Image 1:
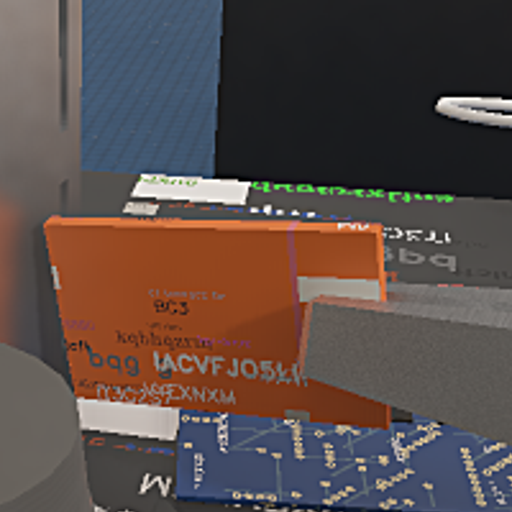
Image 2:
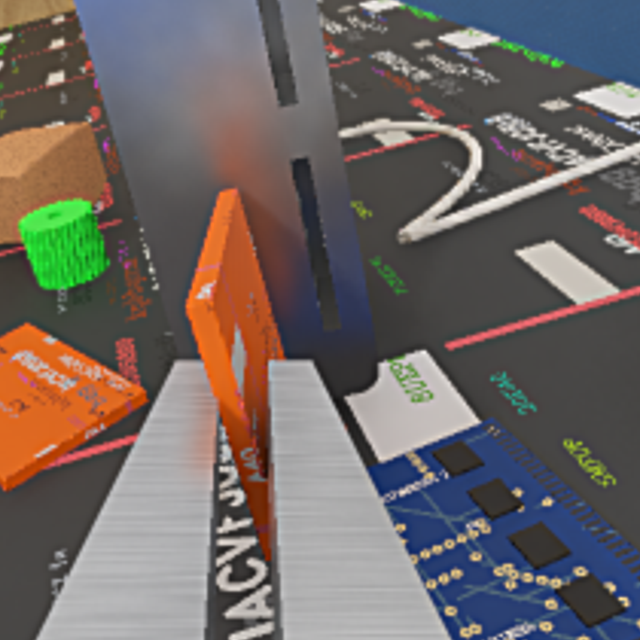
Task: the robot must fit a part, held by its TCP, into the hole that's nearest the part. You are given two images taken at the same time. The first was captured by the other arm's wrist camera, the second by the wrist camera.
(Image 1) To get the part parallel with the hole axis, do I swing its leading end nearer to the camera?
Yes
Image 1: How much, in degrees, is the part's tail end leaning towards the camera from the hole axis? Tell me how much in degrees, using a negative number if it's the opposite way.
5
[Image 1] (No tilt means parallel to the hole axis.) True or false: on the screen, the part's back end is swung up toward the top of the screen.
True
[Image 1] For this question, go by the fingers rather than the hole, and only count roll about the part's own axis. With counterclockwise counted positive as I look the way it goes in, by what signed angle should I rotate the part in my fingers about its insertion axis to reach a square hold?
-15°
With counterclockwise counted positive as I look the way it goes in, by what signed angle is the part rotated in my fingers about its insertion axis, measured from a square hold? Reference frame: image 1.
15°
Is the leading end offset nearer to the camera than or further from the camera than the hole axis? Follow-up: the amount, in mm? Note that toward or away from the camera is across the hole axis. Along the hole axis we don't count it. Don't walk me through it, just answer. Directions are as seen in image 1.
Nearer, 11.8 mm
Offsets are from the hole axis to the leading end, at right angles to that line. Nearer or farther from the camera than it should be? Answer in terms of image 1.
nearer
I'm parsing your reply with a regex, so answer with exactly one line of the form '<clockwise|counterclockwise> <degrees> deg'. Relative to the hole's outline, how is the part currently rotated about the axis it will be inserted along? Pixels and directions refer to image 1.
counterclockwise 3 deg
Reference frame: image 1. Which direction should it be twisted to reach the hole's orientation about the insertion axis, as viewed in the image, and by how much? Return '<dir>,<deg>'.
clockwise,3
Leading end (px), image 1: [63, 309]
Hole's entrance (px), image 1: [64, 269]
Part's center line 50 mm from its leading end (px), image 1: [291, 324]
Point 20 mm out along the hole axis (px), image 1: [147, 284]
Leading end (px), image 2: [254, 282]
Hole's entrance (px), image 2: [316, 248]
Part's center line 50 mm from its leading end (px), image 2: [245, 383]
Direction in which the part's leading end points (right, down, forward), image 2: [0.04, -0.32, 0.95]
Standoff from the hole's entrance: 6.2 mm
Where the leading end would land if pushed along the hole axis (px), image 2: [254, 269]
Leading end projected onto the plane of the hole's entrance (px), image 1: [37, 304]
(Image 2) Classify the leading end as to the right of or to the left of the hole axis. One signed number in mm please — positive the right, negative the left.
-14.3
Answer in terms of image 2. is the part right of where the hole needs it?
no
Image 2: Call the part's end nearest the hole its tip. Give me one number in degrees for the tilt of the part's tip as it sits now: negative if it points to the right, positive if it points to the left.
-2°
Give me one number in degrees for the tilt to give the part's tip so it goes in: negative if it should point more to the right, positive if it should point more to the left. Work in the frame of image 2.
+2°
